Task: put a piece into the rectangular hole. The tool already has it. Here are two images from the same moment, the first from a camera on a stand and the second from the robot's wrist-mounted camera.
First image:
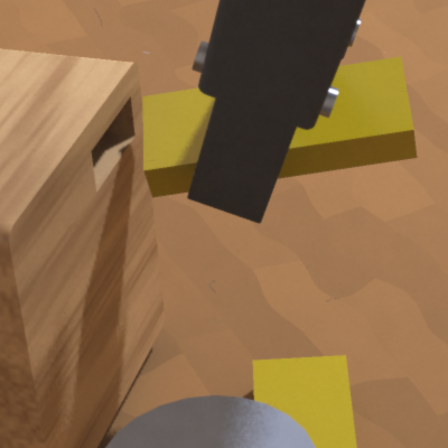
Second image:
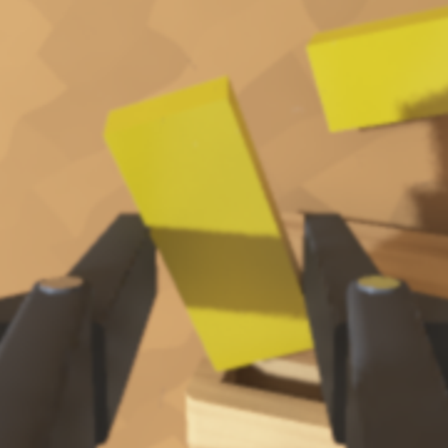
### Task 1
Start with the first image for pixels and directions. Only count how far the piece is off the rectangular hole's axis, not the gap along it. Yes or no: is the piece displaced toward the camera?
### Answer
No
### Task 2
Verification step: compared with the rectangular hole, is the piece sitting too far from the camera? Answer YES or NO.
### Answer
YES
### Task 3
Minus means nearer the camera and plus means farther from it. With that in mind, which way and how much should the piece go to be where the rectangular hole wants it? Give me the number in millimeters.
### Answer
-3.7 mm
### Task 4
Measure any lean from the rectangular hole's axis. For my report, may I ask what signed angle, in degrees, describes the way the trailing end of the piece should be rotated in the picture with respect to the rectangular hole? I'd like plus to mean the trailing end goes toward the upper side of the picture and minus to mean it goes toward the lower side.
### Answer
-15°
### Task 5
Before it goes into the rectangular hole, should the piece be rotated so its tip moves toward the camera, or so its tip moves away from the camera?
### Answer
It should be rotated so its tip moves away from the camera.
